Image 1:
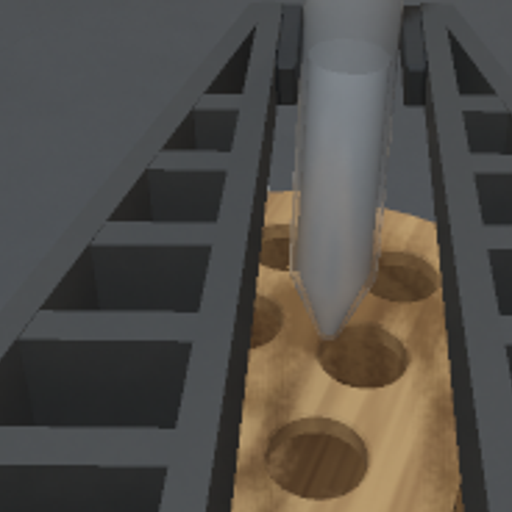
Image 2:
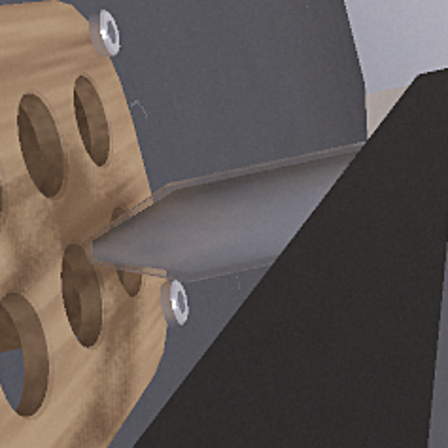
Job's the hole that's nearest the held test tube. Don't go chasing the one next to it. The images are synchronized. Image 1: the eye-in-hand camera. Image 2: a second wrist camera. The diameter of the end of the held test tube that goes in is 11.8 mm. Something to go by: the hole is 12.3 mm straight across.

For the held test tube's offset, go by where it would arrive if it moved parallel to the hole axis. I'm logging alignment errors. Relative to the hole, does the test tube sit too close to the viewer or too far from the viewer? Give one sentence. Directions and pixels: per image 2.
It sits too close to the viewer.

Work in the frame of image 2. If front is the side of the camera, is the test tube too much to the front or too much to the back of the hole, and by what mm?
Too much to the front, 2 mm.

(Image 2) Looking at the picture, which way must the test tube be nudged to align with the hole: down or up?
Down

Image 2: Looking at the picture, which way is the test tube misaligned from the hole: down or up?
Up

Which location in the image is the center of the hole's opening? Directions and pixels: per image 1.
(363, 352)

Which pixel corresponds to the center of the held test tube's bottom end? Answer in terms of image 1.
(328, 333)

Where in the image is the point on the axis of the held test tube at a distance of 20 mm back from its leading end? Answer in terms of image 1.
(337, 209)

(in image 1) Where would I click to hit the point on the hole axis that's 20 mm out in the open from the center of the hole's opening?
(374, 229)

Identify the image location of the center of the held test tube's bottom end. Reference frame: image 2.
(89, 251)

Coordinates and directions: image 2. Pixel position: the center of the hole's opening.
(85, 294)

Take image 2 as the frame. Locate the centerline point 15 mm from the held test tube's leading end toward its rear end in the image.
(215, 224)

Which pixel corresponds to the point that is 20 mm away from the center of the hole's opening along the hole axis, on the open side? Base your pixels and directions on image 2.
(251, 258)

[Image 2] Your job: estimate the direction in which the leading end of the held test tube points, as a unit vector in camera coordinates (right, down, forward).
[-0.98, 0.21, -0.01]

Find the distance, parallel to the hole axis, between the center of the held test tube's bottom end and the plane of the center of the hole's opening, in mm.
2 mm

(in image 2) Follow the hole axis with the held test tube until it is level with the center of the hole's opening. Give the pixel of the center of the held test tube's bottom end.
(72, 255)

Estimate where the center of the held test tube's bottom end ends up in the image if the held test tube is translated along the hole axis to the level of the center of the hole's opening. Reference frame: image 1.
(327, 345)

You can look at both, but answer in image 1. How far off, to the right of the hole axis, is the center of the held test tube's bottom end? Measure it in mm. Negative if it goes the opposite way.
-5

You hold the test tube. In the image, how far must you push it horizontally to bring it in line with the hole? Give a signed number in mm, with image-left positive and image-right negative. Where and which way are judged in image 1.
-5 mm
